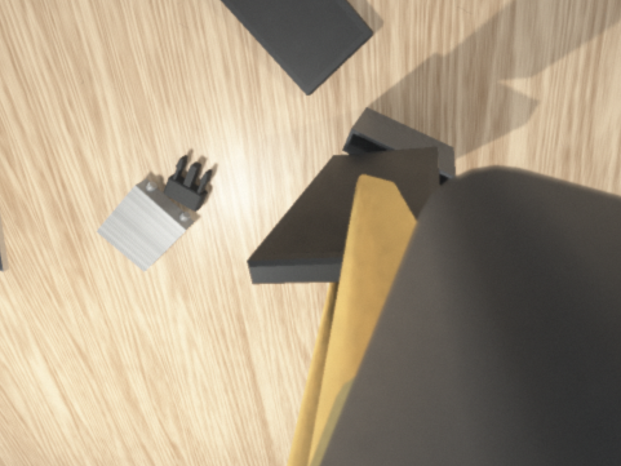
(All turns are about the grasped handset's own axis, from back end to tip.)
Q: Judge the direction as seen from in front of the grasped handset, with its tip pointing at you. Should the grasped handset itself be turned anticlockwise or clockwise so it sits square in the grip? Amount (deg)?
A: anticlockwise, 24 deg
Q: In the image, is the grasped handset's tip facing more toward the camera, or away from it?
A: away
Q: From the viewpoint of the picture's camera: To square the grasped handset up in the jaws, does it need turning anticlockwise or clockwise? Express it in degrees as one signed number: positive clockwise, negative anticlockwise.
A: 24
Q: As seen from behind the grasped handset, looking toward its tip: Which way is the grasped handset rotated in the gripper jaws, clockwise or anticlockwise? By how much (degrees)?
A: anticlockwise, 24 deg
